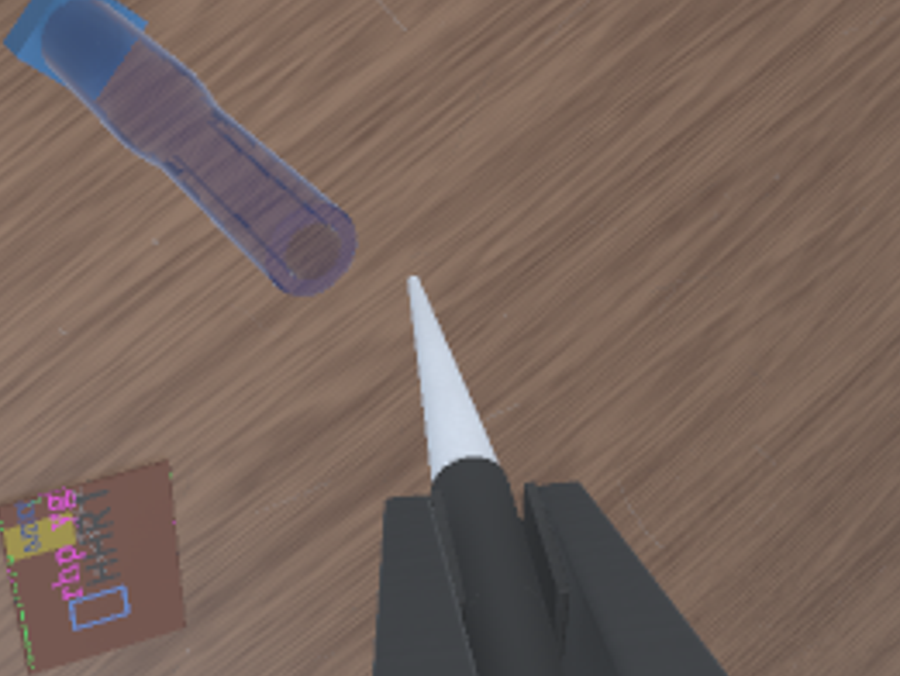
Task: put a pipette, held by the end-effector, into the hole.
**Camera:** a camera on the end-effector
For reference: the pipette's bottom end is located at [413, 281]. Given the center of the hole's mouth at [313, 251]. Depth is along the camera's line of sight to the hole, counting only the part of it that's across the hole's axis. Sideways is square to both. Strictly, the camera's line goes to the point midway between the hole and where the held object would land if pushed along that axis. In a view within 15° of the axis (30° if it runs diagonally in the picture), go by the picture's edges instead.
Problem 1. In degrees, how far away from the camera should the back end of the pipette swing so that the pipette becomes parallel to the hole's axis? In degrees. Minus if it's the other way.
14.2
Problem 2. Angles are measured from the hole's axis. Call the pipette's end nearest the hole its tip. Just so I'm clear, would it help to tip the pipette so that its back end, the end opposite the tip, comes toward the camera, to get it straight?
No
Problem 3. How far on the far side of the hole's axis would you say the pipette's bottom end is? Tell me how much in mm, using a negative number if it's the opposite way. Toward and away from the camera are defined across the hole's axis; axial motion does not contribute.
4
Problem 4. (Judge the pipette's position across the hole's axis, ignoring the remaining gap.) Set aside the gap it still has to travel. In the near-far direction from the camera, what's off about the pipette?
It's too far from the camera.
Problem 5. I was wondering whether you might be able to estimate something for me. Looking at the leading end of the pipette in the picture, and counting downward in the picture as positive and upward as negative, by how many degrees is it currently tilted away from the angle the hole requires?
-16.5°
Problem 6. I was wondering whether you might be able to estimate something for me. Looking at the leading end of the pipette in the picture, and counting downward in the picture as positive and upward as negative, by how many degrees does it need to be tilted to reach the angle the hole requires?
+16.5°
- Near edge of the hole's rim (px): [293, 235]
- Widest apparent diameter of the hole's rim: 63 px
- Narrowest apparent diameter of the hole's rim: 50 px
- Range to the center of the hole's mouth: 19.2 cm
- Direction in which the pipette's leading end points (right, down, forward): [0.01, -0.48, 0.88]
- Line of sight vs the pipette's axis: 30.2 degrees
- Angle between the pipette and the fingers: 0.0 degrees
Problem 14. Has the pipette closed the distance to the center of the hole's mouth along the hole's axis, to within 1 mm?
No
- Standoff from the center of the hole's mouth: 15 mm
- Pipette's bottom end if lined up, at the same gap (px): [364, 299]
